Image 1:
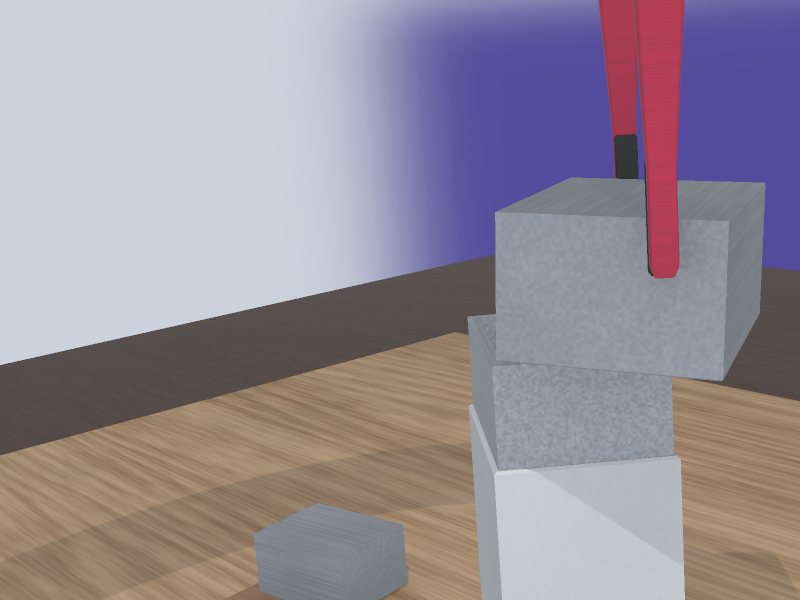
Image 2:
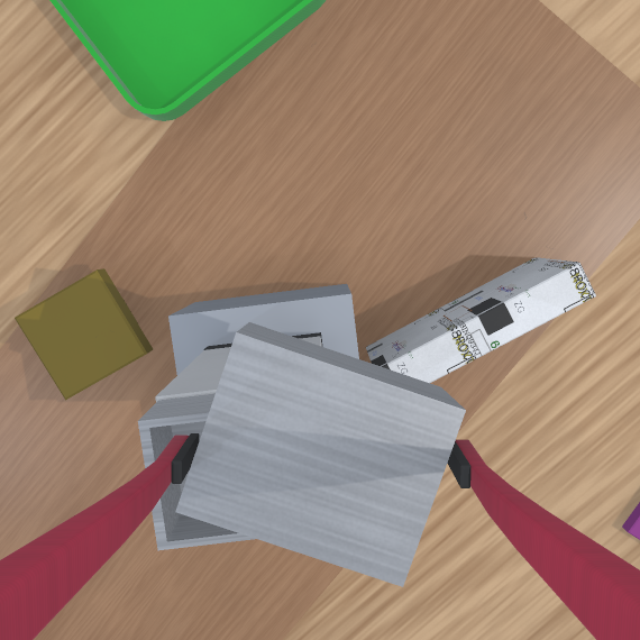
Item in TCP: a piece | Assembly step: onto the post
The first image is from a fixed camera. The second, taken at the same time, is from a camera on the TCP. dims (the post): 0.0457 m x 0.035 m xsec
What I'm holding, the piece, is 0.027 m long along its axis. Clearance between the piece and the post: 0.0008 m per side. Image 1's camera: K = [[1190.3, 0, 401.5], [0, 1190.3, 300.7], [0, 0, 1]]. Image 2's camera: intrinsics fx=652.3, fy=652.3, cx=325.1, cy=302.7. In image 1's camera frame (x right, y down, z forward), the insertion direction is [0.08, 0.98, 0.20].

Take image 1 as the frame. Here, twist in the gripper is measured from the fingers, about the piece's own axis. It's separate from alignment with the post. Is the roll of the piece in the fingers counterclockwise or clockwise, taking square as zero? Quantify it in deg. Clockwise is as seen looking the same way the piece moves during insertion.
clockwise, 18°

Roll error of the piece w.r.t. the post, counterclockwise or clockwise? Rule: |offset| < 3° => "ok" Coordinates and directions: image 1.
clockwise

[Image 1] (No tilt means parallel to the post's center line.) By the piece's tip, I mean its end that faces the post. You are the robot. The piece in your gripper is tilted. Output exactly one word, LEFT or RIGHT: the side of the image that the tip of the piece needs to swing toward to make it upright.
RIGHT

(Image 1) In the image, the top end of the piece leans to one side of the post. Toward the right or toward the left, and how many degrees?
Toward the right, 3°

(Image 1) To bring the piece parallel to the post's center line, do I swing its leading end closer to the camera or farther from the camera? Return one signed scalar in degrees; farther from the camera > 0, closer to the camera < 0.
-1

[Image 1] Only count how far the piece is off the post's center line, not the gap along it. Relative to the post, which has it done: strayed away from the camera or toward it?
toward

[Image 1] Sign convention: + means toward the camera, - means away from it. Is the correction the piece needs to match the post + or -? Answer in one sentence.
The correction is -.

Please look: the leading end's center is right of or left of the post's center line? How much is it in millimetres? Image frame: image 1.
right, 15.2 mm

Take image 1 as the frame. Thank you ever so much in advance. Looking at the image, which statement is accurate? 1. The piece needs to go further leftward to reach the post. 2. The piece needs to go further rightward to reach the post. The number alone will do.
1
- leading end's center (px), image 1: (636, 336)
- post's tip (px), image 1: (560, 332)
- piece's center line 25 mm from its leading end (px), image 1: (639, 208)
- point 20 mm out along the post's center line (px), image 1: (555, 239)
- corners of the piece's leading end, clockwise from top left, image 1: (496, 361), (570, 301), (759, 314), (722, 382)
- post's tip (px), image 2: (235, 476)
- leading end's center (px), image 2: (319, 429)
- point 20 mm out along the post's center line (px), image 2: (223, 508)
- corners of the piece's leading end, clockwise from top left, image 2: (249, 321), (441, 387), (388, 535), (198, 472)
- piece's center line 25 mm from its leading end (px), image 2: (320, 458)
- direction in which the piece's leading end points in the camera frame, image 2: [-0.01, -0.05, 1.00]
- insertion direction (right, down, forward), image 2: [0.00, -0.10, 0.99]
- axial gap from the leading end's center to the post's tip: 3.7 mm
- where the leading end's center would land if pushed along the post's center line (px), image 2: (320, 425)
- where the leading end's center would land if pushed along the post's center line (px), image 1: (637, 355)
